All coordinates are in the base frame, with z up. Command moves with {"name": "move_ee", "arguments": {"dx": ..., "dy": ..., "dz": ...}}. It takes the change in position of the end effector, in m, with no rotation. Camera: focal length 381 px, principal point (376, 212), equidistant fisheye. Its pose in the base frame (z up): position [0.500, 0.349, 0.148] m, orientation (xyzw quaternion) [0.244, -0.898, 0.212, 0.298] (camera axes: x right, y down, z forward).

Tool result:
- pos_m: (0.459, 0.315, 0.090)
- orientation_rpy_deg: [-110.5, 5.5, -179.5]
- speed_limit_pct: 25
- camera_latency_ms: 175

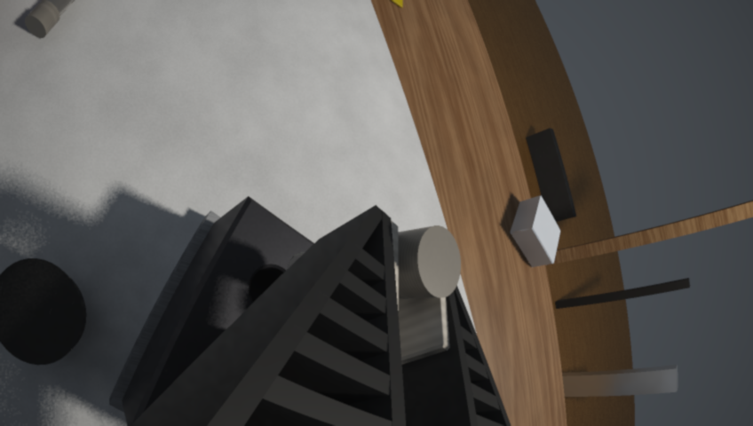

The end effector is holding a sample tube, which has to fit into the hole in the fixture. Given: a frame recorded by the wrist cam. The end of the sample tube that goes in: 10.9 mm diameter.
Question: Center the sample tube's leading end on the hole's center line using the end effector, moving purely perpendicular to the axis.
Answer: {"name": "move_ee", "arguments": {"dx": 0.001, "dy": 0.005, "dz": 0.000}}

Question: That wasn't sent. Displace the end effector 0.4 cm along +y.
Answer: {"name": "move_ee", "arguments": {"dx": 0.000, "dy": 0.004, "dz": 0.000}}
